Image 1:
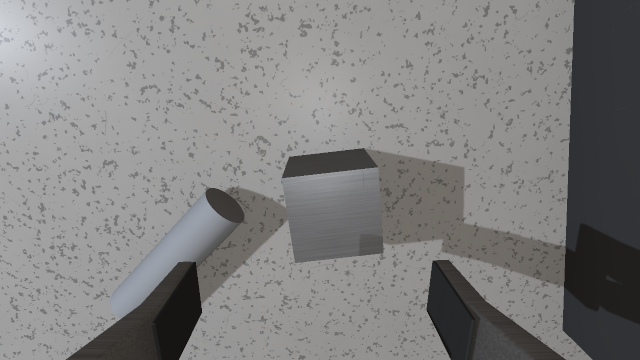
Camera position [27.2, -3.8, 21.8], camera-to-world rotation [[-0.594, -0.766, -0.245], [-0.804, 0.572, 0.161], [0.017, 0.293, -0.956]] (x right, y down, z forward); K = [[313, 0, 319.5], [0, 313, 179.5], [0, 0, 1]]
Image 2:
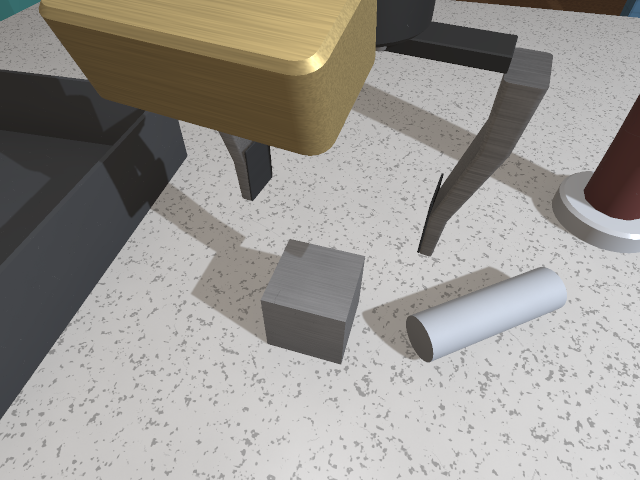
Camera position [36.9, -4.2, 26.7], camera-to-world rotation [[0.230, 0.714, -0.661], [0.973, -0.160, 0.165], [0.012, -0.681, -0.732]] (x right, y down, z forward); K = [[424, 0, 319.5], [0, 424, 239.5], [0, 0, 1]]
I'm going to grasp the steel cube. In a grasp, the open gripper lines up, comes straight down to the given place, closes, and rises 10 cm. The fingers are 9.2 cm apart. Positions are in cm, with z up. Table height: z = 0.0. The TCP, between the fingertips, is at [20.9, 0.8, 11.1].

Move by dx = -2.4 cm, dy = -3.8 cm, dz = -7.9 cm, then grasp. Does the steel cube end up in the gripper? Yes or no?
No

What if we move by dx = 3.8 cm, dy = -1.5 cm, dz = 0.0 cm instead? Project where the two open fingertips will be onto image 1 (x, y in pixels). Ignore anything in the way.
[157, 194] and [411, 193]

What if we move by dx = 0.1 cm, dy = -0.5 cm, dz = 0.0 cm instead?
[206, 278] and [438, 277]

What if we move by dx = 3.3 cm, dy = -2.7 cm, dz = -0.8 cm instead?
[200, 179] and [440, 179]
